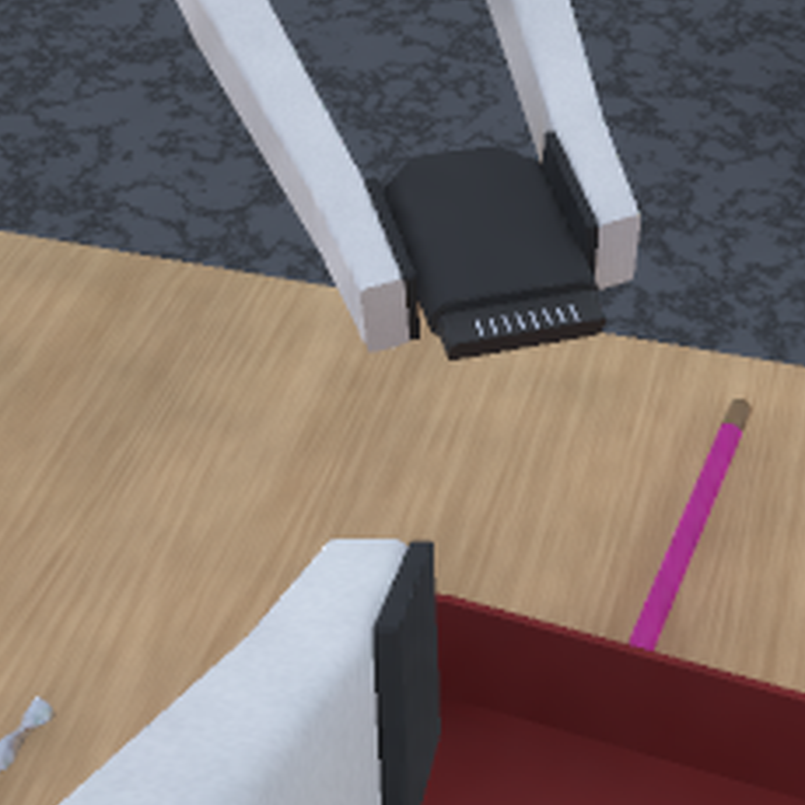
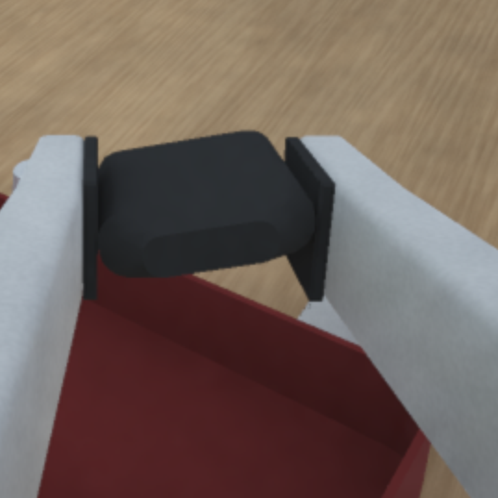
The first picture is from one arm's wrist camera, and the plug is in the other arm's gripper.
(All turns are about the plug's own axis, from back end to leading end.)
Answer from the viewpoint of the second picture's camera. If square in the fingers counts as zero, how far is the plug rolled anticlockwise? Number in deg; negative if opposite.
10

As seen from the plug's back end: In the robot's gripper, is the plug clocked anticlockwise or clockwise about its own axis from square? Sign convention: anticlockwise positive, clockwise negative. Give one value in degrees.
10
